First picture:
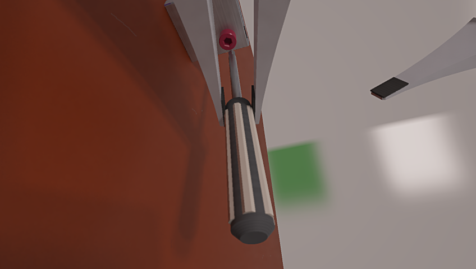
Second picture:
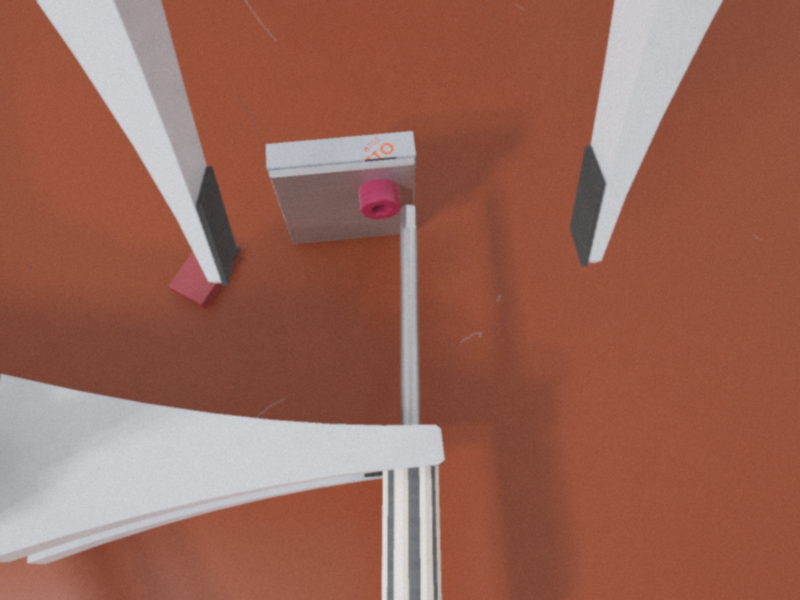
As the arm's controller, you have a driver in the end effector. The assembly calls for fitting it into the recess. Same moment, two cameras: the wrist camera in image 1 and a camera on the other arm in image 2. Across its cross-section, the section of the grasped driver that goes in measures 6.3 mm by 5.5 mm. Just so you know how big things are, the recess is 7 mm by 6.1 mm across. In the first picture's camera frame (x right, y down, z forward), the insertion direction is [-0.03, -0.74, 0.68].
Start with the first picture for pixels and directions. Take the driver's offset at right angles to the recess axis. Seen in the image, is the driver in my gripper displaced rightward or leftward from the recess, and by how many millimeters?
Rightward, 3.2 mm
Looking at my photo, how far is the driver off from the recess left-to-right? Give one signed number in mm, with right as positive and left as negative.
+3.2 mm
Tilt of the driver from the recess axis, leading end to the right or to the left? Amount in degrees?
Left, 2 deg
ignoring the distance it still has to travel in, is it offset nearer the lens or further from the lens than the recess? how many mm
further from the lens, 9.7 mm
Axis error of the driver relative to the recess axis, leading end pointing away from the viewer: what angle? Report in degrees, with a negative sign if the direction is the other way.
7
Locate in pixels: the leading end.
[231, 53]
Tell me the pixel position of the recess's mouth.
[227, 42]
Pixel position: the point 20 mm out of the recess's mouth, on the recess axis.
[227, 53]
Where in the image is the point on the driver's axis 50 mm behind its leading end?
[234, 80]
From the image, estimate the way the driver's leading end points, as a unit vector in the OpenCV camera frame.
[-0.07, -0.65, 0.76]
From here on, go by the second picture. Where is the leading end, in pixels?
[408, 208]
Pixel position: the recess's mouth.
[381, 210]
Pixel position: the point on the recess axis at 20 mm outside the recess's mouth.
[386, 260]
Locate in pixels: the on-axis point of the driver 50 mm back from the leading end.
[409, 336]
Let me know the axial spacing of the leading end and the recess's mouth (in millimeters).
0.5 mm
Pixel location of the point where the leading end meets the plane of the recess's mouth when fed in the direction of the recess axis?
[408, 207]
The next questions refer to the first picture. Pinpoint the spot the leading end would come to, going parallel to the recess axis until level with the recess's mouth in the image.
[231, 52]
